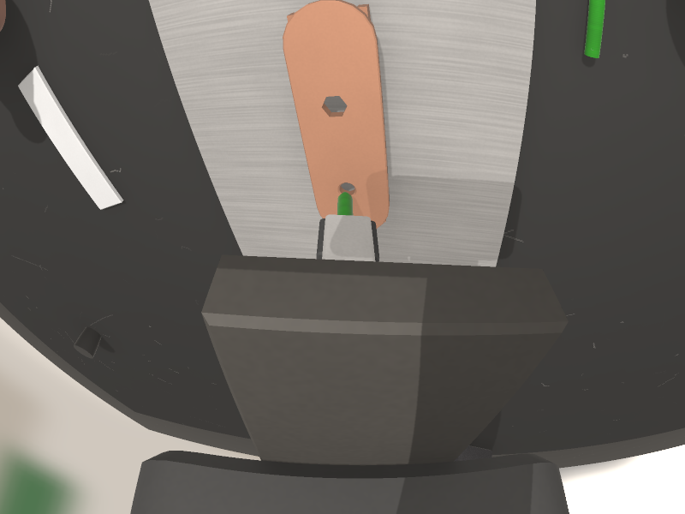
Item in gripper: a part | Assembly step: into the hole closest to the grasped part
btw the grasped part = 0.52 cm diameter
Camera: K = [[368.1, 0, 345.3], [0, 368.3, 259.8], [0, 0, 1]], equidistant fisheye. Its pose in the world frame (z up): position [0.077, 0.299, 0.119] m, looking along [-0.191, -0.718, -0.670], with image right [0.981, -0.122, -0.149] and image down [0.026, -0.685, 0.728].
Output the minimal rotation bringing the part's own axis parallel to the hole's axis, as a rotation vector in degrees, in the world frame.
[5, -9, 0]

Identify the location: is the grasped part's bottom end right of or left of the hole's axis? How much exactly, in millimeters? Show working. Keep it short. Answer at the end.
Leading end at (345, 194), hole at (347, 190)
Gap along the axis ≈ 2.0 mm
Pushed straight in, it lands at (345, 191)
Its miss has a component of 0.7 px left
Scale that way ≈ 2.79 px/mm
Offset = 0.7 / 2.79 = 0.3 mm
Answer: left, 0.3 mm

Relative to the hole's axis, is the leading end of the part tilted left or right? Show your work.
Leading end at (345, 194)
10 mm back along its center line: (345, 210)
If it were straight, that would be at (340, 212)
The difference has a component of 3.8 px right
At about 3.0 px/mm, that's 3.8 / 3.0 = 1.3 mm
Its tail end leans asin(1.3 / 10) = 7° that way, so its leading end points left
Answer: left

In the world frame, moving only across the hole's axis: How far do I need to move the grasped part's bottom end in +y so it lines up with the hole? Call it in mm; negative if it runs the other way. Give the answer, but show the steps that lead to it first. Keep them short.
Move right ≈ 0.2 mm, along [0.95, -0.31, 0.00]
Move away from the camera ≈ -0.7 mm, along [-0.31, -0.95, 0.00]
y: 0.2 × -0.31 + -0.7 × -0.95 = 0.6 mm
Answer: 0.6

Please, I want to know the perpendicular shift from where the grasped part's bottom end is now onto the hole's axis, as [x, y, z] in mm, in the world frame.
[0.5, 0.6, 0.0]

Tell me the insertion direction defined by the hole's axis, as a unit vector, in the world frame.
[0.00, 0.00, -1.00]

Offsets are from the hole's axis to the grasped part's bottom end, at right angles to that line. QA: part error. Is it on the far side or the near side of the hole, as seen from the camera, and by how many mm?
Far side, 0.7 mm

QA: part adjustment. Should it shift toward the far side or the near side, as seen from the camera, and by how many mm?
Near side, 0.7 mm

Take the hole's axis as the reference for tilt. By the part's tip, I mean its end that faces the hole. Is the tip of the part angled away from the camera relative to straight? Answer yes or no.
yes

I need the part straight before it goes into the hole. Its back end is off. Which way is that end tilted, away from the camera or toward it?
Toward the camera.

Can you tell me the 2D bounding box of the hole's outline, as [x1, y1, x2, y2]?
[339, 183, 354, 196]

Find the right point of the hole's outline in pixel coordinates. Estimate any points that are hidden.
(354, 192)

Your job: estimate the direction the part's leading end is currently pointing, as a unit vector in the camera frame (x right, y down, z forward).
[0.00, -0.66, 0.75]

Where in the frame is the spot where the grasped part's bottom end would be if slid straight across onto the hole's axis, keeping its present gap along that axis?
(346, 193)
